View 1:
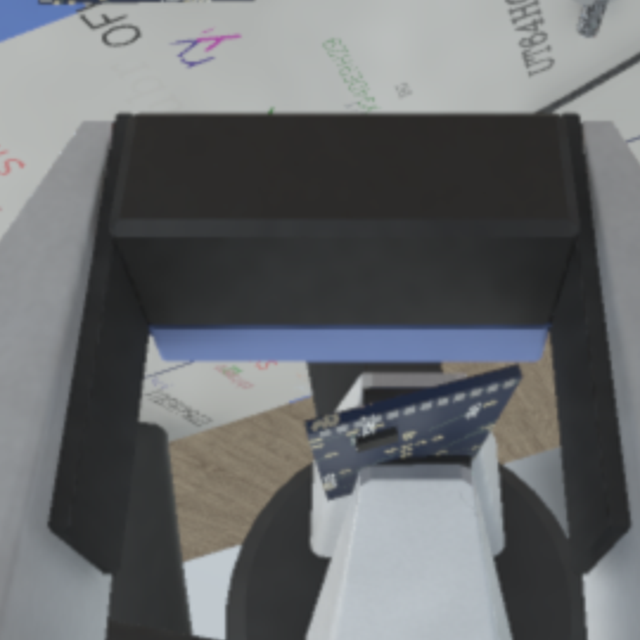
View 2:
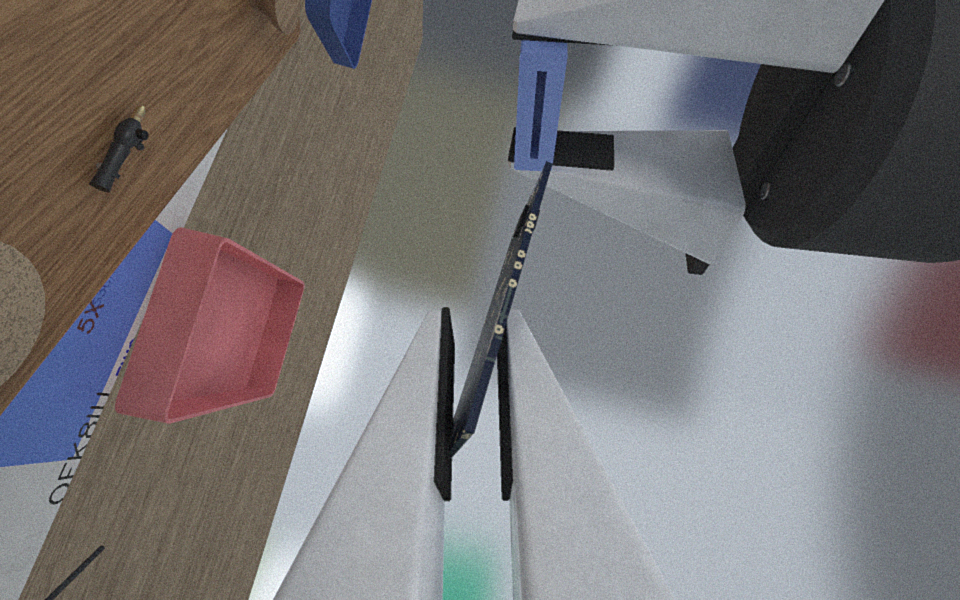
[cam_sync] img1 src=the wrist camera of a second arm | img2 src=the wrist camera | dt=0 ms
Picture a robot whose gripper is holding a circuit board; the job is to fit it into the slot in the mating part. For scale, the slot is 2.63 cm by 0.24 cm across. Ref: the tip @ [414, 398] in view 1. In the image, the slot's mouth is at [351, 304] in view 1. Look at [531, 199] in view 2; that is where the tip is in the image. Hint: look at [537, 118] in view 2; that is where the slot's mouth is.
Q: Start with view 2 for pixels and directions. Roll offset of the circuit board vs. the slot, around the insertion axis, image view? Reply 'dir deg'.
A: cw 15
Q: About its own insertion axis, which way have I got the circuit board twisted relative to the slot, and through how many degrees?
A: Clockwise, through 15 degrees.
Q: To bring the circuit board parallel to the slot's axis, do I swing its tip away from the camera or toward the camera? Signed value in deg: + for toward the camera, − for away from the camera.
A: +1
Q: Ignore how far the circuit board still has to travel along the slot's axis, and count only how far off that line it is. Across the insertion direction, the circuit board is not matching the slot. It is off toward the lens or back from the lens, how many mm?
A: Back from the lens, 6.6 mm.
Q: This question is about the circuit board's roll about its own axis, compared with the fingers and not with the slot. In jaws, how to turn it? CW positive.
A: -15°
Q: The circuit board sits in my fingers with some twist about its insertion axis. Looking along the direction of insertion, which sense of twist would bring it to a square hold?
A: Counterclockwise
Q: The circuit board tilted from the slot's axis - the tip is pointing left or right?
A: Right
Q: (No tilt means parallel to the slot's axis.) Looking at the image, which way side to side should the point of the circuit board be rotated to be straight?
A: Left
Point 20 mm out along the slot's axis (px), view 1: [355, 385]
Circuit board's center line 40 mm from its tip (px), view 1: [404, 453]
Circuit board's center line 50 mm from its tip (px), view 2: [477, 374]
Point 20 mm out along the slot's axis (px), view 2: [535, 167]
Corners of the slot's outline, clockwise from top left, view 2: [537, 71], [547, 71], [537, 158], [529, 158]
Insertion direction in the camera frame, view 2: [0.10, -0.83, 0.55]
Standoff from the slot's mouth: 24.2 mm
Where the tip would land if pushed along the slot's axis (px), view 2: [534, 139]
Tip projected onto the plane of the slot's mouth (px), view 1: [421, 302]
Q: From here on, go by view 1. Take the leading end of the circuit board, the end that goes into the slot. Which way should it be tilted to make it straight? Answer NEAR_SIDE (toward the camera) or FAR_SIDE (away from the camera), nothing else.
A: FAR_SIDE
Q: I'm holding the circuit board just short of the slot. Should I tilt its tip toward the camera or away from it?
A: Away from the camera.
